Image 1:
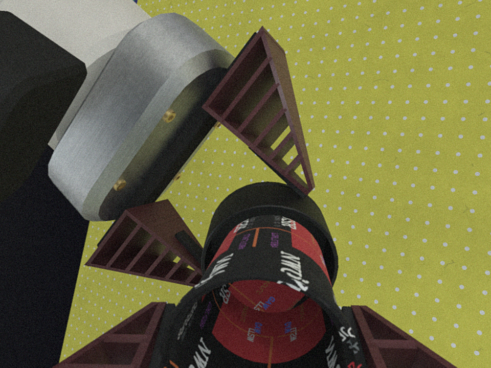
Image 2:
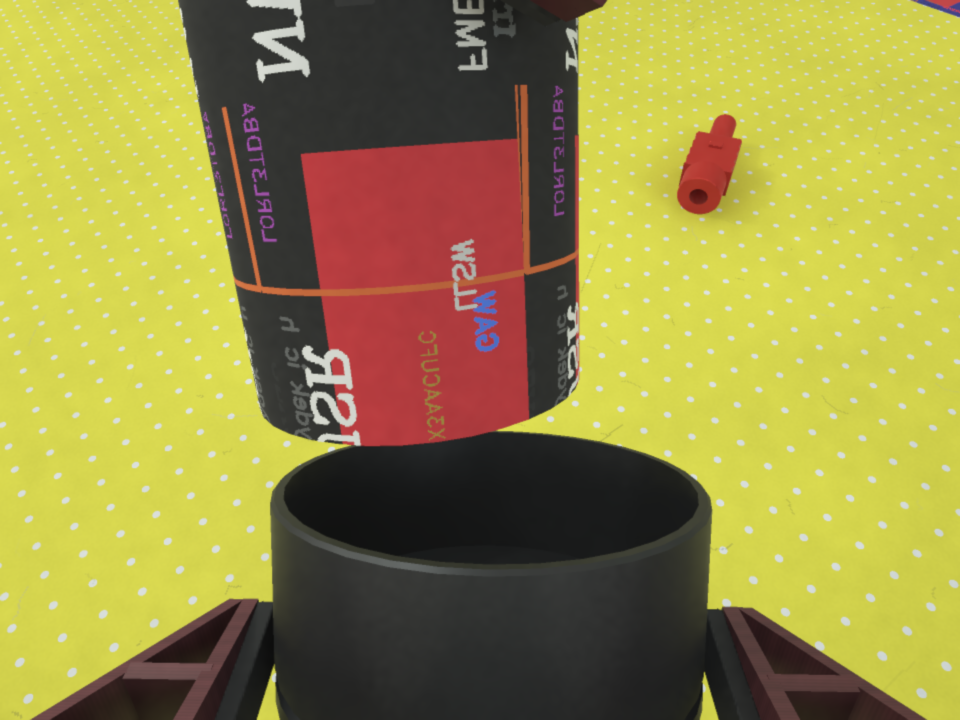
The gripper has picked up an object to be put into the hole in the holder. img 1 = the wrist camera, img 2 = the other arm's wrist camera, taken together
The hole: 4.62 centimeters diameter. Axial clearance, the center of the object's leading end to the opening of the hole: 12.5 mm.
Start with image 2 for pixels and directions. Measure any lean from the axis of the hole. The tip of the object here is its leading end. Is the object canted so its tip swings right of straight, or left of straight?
Right
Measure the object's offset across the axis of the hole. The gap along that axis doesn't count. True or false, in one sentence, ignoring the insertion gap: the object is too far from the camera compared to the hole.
False, it is not too far from the camera.
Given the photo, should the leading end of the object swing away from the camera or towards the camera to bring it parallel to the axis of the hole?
towards
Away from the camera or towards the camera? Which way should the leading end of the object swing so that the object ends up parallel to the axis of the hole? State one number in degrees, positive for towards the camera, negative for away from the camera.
10
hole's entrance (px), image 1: (269, 268)
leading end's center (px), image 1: (270, 265)
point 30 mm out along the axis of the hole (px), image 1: (272, 332)
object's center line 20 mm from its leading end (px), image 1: (265, 299)
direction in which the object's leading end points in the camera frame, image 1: [0.12, -0.18, 0.98]
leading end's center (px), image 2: (421, 379)
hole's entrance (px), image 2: (490, 478)
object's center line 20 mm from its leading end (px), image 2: (402, 184)
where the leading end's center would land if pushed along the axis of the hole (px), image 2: (422, 495)
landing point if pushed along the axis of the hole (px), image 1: (269, 244)
